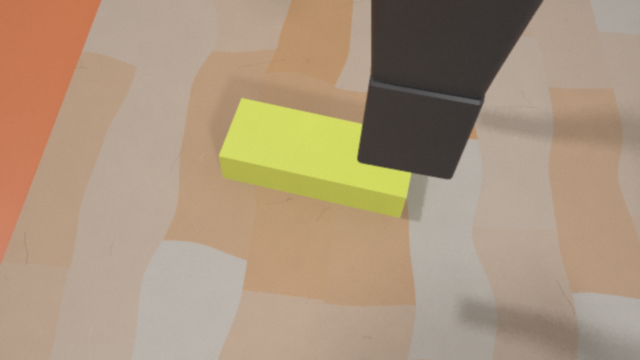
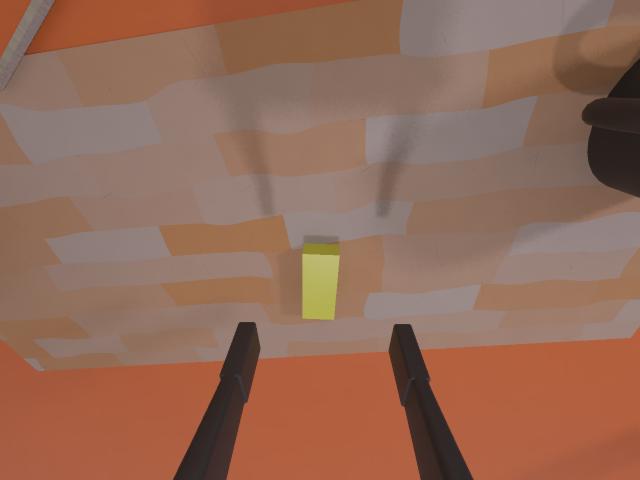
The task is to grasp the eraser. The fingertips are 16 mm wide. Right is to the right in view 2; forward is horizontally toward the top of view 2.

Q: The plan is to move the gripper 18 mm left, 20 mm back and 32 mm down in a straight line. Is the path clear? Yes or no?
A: Yes
